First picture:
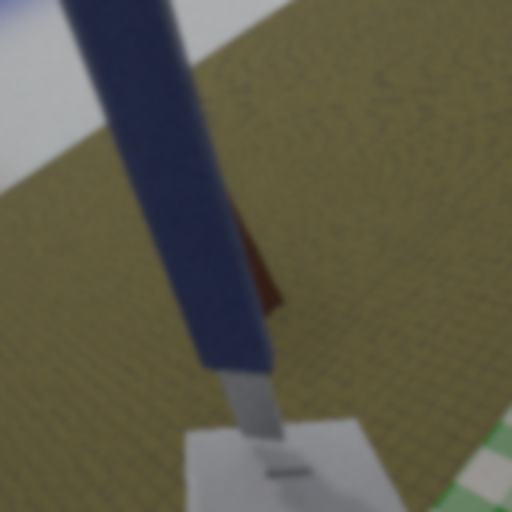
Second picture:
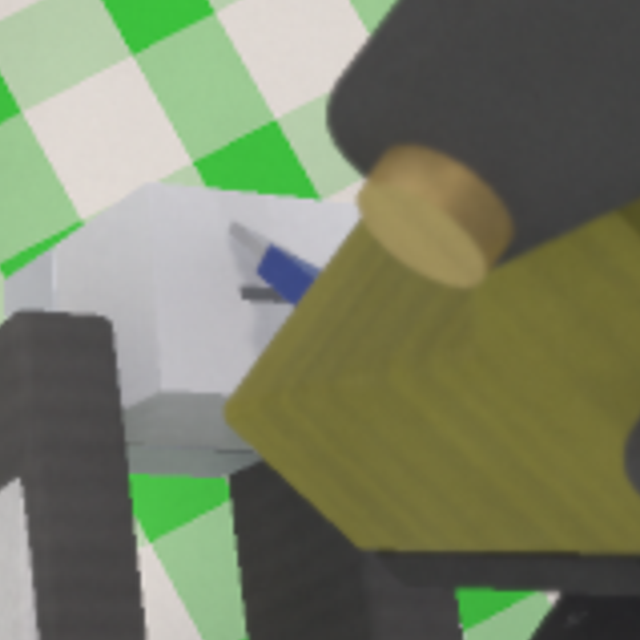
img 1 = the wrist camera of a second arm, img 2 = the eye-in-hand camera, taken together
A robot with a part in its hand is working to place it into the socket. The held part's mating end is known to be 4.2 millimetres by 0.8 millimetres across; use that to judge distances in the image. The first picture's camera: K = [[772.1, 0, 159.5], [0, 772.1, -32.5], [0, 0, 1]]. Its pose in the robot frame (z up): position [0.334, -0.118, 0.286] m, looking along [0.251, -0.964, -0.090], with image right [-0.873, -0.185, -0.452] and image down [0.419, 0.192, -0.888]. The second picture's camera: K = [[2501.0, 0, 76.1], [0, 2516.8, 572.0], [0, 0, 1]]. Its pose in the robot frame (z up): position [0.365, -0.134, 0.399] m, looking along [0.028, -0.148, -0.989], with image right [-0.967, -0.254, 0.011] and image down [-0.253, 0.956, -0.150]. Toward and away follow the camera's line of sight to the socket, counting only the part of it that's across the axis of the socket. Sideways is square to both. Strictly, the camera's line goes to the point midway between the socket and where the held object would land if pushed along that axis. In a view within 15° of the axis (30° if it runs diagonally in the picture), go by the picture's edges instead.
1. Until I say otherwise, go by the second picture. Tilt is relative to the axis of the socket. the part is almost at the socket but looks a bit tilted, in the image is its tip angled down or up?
its tip is angled up.

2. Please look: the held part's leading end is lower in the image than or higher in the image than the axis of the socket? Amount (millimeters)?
higher, 4 mm

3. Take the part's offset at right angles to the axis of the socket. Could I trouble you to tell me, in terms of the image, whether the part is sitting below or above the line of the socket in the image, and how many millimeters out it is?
Above, 4 mm

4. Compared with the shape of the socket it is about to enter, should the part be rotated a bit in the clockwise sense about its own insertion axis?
No

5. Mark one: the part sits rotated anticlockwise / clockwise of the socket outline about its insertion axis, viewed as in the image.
clockwise

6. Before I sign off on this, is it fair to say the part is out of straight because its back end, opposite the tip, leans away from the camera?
No
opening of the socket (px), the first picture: [288, 472]
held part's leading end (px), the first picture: [263, 435]
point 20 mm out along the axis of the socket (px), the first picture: [285, 262]
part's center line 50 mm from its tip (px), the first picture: [131, 48]
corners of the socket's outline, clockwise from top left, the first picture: [264, 470], [310, 467], [313, 475], [266, 478]
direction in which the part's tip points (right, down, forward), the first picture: [0.24, 0.81, 0.53]
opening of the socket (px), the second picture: [268, 294]
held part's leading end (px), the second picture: [256, 238]
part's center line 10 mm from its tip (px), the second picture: [291, 268]
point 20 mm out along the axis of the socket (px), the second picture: [433, 202]
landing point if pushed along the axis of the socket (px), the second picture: [244, 245]
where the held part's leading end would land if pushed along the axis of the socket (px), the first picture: [264, 451]

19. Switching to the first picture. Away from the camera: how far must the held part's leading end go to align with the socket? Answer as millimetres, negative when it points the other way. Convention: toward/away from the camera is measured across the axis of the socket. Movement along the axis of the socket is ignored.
-3

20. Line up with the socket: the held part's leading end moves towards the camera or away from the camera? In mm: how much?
towards, 3 mm
